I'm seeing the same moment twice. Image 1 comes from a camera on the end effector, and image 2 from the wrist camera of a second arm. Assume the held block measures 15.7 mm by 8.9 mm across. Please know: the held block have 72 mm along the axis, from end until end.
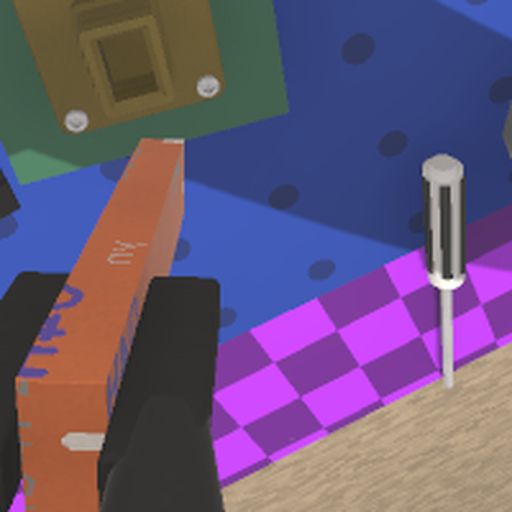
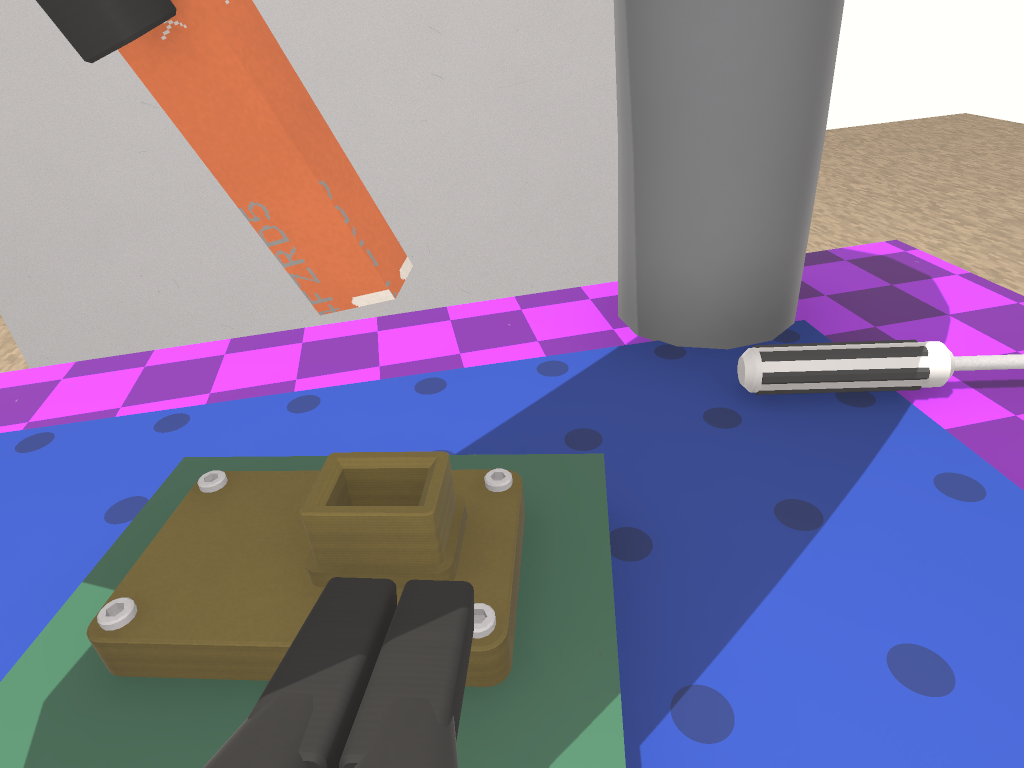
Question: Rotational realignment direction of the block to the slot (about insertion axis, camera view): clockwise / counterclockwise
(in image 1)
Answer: counterclockwise
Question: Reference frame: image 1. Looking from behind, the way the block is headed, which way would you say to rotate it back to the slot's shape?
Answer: Counterclockwise.
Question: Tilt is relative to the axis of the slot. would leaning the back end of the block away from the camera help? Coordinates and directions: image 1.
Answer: yes
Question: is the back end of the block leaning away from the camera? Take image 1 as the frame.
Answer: no
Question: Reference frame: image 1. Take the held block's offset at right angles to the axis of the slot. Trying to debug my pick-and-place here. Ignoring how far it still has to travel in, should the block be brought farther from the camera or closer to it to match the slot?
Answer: Closer
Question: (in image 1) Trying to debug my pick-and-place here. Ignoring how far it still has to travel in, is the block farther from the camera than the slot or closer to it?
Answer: Farther
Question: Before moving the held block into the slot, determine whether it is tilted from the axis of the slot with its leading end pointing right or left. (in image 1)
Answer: Right
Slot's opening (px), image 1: (129, 70)
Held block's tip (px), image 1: (163, 175)
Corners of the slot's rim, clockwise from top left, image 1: (96, 44), (143, 32), (159, 94), (116, 105)
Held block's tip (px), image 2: (366, 291)
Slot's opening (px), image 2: (377, 480)
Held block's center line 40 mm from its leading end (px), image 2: (206, 56)
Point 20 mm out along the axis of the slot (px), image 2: (357, 395)
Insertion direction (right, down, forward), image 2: [0.07, 0.85, 0.52]
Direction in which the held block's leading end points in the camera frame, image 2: [0.39, 0.69, 0.62]
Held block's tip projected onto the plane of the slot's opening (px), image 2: (403, 471)
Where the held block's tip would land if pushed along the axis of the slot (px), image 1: (144, 82)
